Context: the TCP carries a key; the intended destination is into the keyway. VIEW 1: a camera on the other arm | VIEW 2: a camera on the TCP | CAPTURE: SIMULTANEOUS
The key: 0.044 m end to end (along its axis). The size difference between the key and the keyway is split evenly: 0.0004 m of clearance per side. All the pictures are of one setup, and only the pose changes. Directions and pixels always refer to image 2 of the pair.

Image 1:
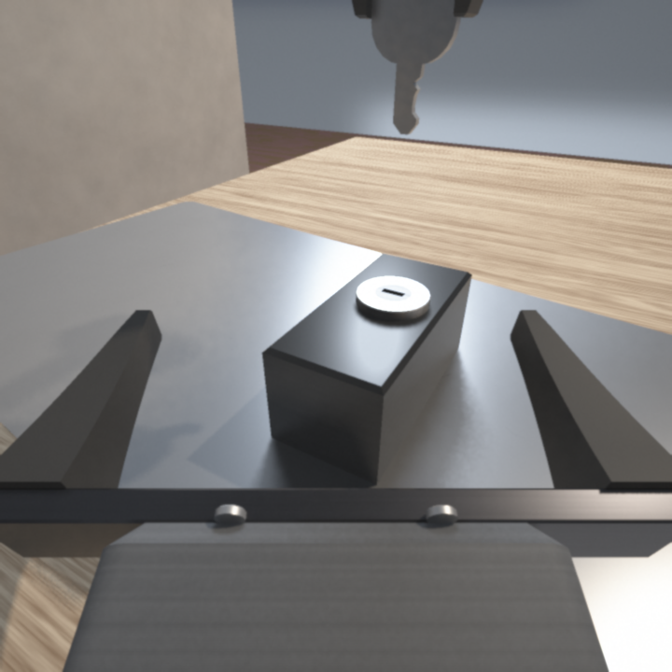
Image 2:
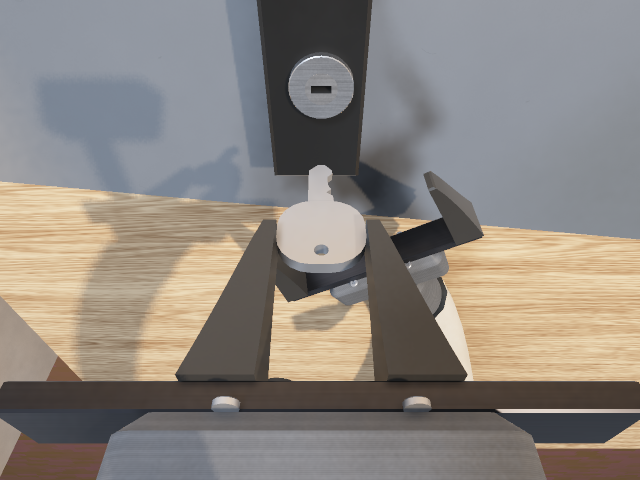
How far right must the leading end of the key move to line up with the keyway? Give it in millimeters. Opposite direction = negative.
0
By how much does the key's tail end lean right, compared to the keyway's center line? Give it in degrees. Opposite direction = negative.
0
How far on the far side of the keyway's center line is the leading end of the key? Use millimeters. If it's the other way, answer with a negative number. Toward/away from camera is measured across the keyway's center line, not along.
0
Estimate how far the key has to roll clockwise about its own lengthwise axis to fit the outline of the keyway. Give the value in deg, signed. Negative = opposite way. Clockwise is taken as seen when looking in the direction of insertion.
0
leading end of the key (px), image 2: (321, 168)
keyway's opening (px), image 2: (321, 89)

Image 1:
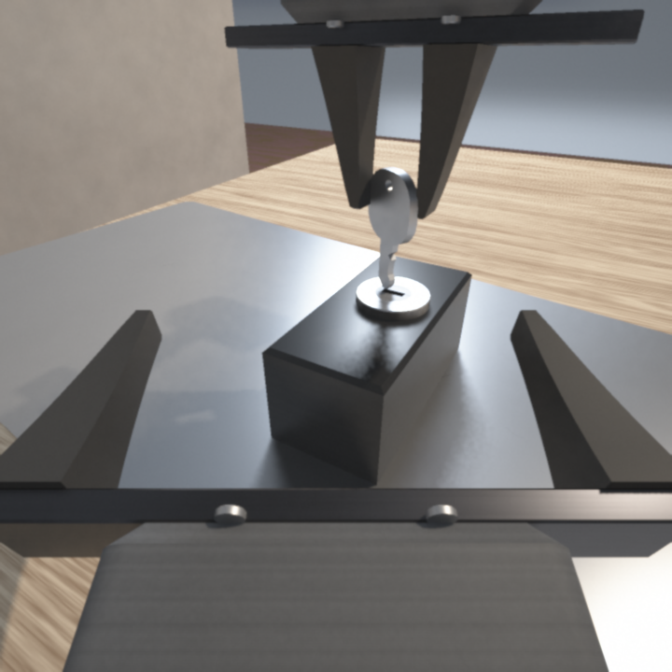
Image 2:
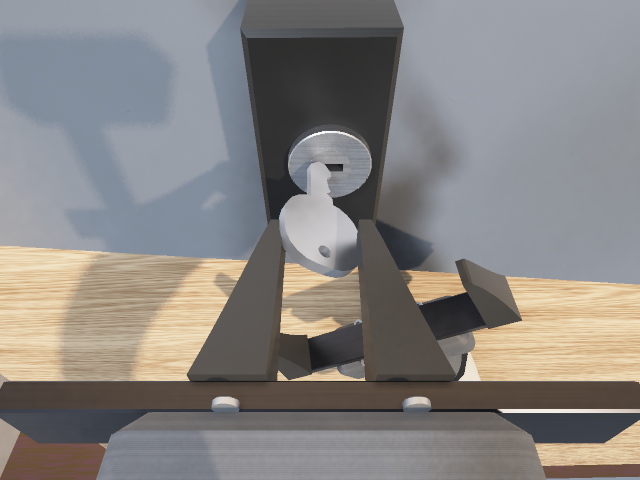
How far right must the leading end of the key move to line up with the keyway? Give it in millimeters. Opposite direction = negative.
+3
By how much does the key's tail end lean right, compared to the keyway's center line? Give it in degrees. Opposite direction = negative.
0
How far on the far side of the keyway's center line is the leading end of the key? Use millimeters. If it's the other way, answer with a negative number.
-2
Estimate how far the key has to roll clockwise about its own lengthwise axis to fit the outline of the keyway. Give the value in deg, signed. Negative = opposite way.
-31
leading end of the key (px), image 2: (319, 165)
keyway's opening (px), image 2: (329, 167)

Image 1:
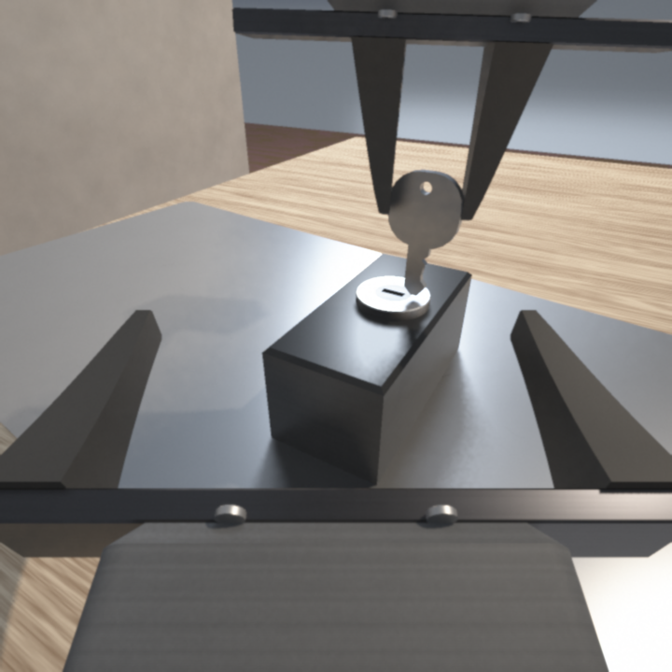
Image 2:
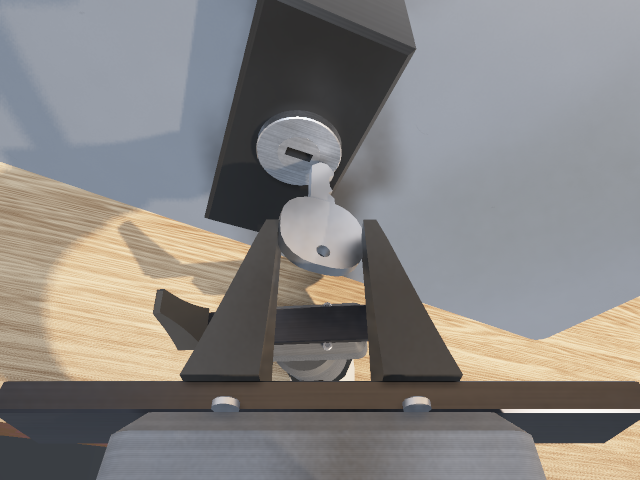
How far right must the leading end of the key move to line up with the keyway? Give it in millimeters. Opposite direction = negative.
-8
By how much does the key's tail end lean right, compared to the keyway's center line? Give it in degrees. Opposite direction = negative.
+1
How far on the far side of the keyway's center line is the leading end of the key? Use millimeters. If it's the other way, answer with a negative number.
+3
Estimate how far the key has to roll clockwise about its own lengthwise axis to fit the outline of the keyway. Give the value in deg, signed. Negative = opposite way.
0
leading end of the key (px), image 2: (322, 166)
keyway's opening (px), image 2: (298, 154)
